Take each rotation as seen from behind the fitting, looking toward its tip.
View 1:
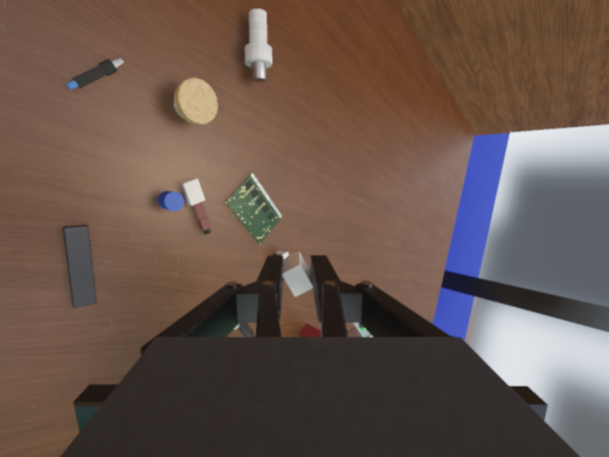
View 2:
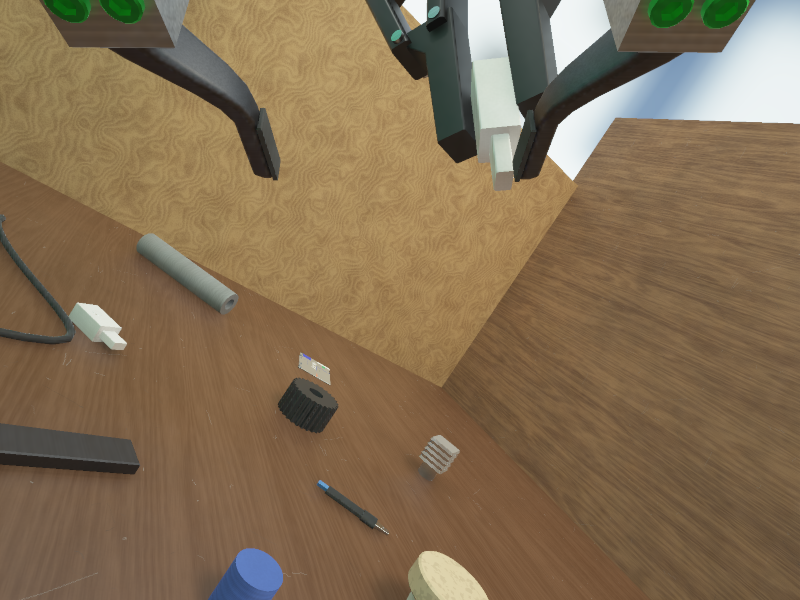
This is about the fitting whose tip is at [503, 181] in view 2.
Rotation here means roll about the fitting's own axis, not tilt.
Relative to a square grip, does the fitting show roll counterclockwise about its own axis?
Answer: yes
